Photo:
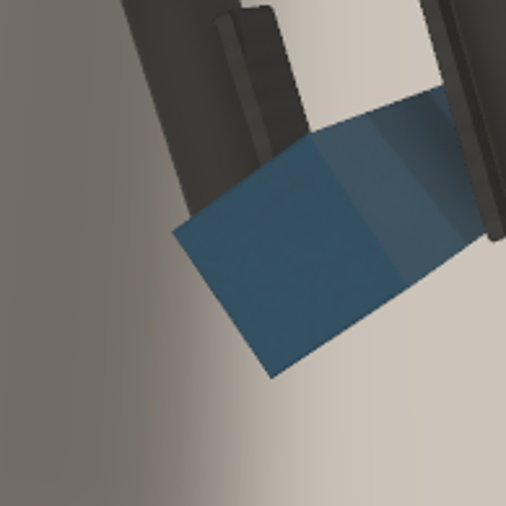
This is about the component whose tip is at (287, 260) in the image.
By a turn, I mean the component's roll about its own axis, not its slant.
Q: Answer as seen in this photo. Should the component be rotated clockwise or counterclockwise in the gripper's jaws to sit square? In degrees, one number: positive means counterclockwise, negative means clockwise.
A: -18

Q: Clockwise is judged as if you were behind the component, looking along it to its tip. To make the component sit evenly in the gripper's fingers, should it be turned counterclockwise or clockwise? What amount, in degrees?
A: 18 deg counterclockwise

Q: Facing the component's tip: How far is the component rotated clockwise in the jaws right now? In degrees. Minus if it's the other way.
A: -18
